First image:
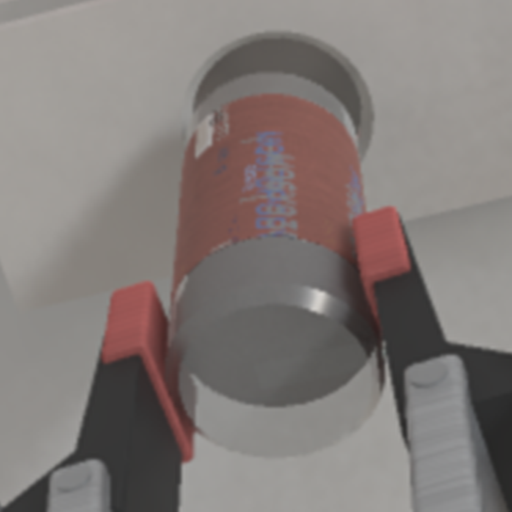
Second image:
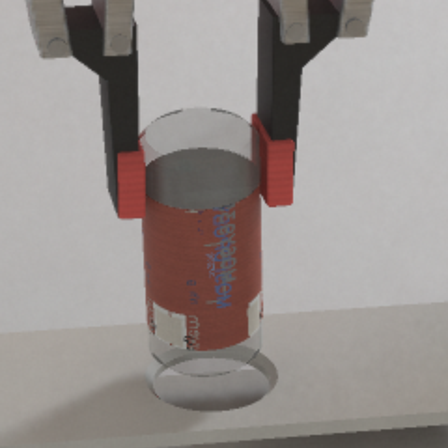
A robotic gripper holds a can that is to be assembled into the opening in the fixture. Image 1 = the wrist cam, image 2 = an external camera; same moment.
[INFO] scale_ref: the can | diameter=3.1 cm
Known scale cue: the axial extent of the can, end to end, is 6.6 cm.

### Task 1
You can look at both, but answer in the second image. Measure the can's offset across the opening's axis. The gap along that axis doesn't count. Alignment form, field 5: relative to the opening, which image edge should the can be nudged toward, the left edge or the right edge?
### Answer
Right edge
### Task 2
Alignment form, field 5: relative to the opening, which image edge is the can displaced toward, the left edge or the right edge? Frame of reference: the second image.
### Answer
Left edge
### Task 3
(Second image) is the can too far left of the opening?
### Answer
yes
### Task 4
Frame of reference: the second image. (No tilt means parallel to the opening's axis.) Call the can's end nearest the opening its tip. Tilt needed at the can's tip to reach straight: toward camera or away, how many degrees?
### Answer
Toward, 5°
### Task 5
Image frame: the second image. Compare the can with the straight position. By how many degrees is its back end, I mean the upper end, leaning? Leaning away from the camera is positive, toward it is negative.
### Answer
-5°
